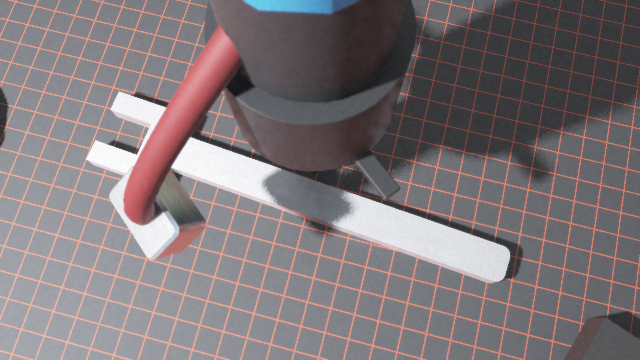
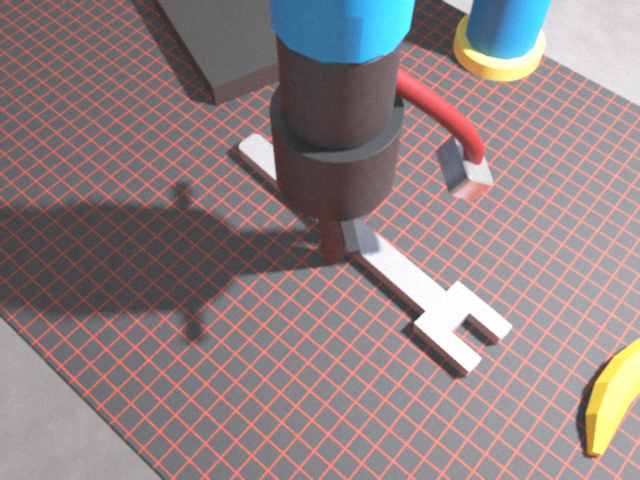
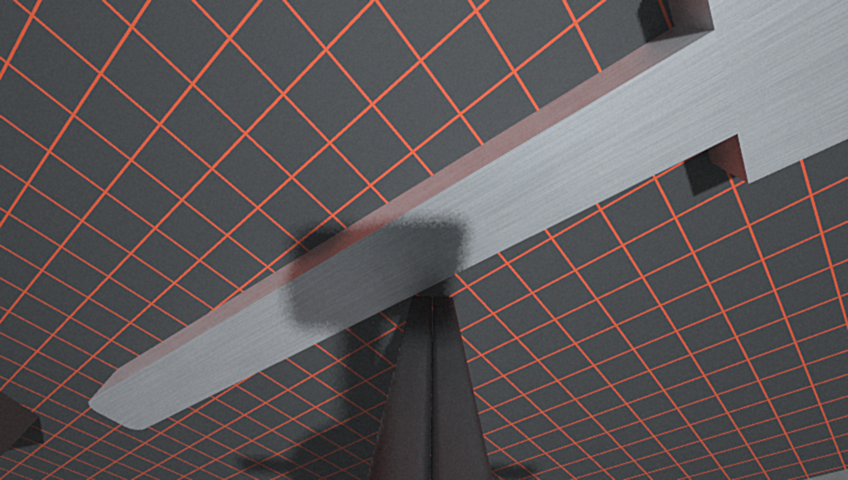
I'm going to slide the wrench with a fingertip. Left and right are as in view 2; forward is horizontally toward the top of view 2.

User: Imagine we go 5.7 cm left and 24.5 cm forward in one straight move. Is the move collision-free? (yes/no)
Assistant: no
